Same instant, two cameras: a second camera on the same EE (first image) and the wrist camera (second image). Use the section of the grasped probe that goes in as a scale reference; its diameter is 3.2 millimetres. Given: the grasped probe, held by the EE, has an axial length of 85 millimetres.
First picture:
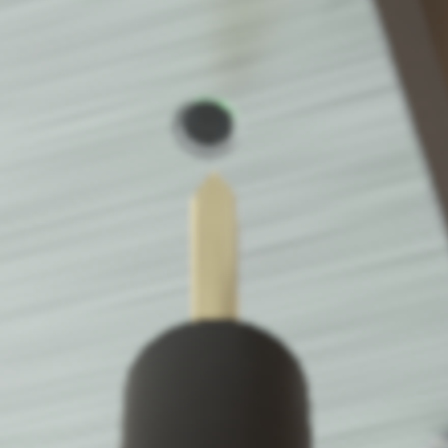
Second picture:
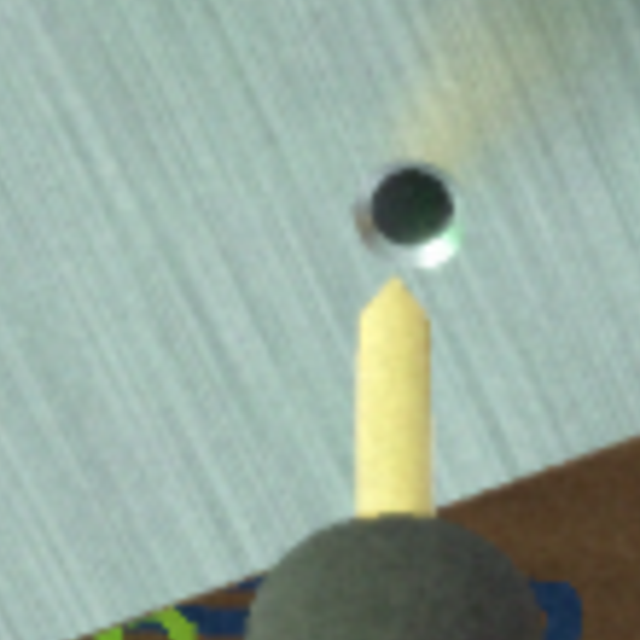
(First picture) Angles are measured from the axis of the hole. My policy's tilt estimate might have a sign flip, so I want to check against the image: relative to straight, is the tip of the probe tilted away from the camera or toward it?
The tip is tilted away from the camera.

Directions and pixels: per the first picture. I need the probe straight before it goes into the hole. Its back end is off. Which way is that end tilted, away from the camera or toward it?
Toward the camera.

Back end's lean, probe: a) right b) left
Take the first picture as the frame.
a

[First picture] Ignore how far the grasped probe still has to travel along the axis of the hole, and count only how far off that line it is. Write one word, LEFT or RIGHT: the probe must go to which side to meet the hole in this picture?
LEFT

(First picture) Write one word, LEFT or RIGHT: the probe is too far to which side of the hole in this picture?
RIGHT

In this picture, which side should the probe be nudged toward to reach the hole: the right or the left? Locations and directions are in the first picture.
It should be nudged toward the left.
